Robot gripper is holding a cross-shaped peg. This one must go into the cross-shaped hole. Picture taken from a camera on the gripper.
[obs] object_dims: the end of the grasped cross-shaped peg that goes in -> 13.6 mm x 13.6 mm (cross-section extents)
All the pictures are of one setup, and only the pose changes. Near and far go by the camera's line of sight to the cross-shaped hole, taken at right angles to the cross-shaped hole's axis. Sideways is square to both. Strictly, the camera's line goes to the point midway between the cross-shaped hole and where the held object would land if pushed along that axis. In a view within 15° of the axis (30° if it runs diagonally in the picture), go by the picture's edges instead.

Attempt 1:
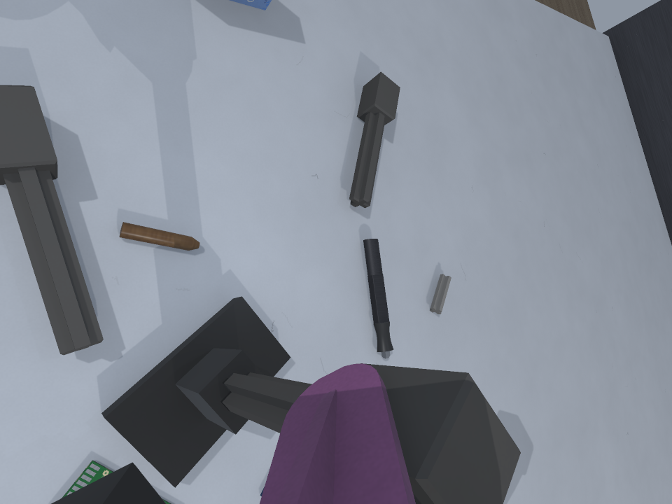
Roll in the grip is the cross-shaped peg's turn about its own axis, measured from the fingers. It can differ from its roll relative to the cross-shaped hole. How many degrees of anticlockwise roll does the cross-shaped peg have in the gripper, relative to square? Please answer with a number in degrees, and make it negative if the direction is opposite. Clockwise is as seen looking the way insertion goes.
+6
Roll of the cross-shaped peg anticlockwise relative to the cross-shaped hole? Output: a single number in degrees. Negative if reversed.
0

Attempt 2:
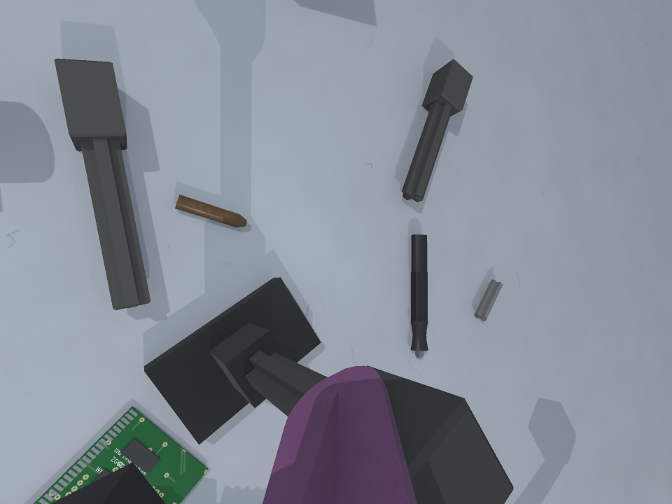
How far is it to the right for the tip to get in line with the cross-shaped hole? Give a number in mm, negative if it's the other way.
+0.1
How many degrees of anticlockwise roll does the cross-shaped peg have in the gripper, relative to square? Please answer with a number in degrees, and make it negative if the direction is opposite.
0
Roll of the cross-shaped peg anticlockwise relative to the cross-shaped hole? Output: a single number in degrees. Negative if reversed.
0
